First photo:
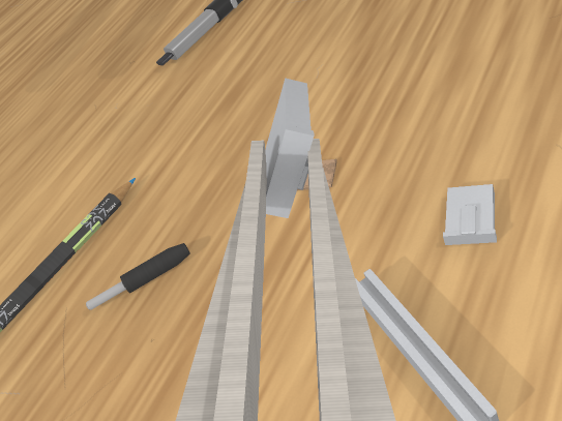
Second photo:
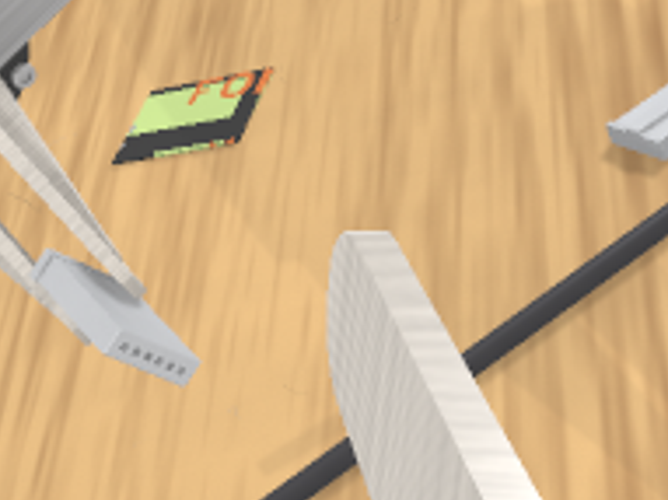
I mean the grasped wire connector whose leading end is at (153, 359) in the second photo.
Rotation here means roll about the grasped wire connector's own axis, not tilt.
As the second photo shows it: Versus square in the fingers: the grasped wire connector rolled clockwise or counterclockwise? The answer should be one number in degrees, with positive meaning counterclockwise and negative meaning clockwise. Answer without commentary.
16.7
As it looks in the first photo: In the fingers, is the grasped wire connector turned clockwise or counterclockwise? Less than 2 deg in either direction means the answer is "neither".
clockwise
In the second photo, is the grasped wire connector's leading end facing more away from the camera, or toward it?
toward
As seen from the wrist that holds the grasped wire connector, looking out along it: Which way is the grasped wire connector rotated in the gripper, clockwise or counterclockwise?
clockwise
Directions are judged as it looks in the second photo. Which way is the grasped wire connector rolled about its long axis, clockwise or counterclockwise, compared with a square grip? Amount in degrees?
counterclockwise, 16.7 deg
